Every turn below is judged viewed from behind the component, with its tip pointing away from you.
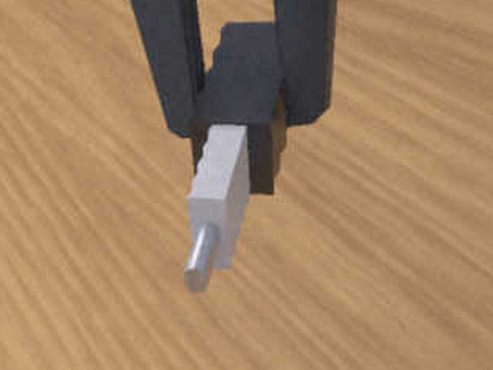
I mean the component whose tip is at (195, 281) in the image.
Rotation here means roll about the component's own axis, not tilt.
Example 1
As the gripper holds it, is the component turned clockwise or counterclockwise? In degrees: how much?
Counterclockwise, 10°
